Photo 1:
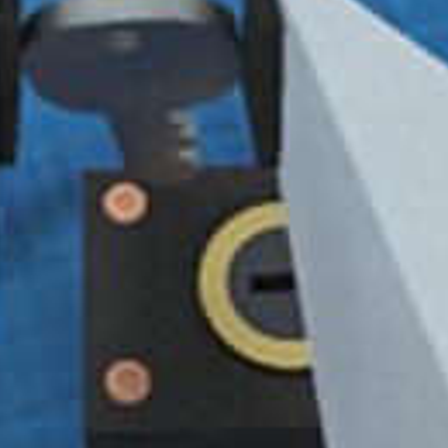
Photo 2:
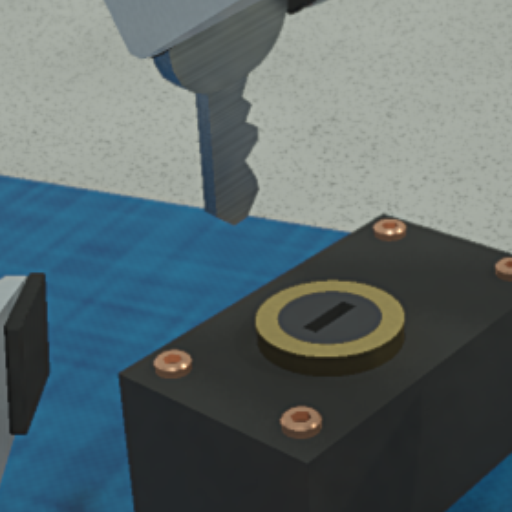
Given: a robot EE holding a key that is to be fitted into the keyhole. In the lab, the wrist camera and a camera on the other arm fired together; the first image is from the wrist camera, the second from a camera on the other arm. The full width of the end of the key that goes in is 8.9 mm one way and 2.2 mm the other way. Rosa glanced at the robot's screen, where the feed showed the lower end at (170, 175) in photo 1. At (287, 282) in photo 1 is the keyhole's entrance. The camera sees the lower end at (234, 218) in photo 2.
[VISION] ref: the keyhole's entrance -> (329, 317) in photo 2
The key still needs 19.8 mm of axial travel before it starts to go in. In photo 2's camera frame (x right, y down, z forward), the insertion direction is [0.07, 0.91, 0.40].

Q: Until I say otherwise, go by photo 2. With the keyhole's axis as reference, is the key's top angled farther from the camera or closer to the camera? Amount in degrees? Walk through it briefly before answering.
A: Lower end at (234, 218)
20 mm back along its center line: (226, 84)
If it were straight, that would be at (224, 76)
The difference has a component of 7.5 px closer to the camera
At about 2.79 px/mm, that's 7.5 / 2.79 = 2.7 mm
Its top leans asin(2.7 / 20) = 8° that way, so its lower end points farther from the camera
Final answer: 8° closer
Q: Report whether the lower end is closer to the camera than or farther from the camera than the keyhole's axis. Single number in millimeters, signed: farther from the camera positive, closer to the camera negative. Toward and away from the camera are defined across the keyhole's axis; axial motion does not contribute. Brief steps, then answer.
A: Photo 2: lower end at (234, 218), keyhole at (329, 317)
Photo 1: lower end at (170, 175), keyhole at (287, 282)
Let g be the gap along the axis, d the offset away from photo 2's camera, and s the offset to the right in photo 2
s ≈ -12.2 mm
In photo 2 it looks 13.4 mm out along the axis: 0.86 g + 0.5 d + 0.02 s = 13.4
In photo 1 it looks -13.7 mm across the axis (right is positive): 0.66 d + 0.75 s = -13.7
Solving: g = 19.9 mm, d = -6.9 mm
Final answer: -6.9
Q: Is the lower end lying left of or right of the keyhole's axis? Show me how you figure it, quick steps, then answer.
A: Lower end at (234, 218), keyhole at (329, 317)
Gap along the axis ≈ 19.8 mm
Pushed straight in, it lands at (244, 347)
Its miss has a component of 86.9 px left
Scale that way ≈ 7.15 px/mm
Offset = 86.9 / 7.15 = 12.2 mm
Final answer: left
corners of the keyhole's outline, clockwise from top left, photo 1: (249, 274), (324, 272), (326, 291), (250, 293)
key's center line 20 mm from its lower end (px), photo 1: (147, 103)
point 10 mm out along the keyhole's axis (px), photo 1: (289, 245)
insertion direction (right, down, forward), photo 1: [0.09, 0.63, 0.77]
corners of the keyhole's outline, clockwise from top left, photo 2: (302, 327), (342, 301), (356, 306), (315, 333)
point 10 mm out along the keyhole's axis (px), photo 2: (326, 254)
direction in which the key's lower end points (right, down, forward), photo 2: [0.06, 0.85, 0.52]
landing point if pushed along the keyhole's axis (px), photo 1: (176, 251)
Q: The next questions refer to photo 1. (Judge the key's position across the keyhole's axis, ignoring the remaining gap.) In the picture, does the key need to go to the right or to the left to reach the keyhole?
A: It needs to go to the right.
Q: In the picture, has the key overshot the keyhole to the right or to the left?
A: It has overshot to the left.
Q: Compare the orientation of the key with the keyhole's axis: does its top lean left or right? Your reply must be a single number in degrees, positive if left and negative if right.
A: 5
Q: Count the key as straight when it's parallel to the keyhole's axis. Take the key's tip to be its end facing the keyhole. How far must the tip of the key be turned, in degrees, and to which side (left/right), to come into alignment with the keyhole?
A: 5 degrees, left
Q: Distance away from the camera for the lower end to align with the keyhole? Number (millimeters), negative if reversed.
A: -3.9
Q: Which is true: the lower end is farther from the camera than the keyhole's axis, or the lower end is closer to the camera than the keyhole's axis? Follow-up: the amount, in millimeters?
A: 3.9 mm farther
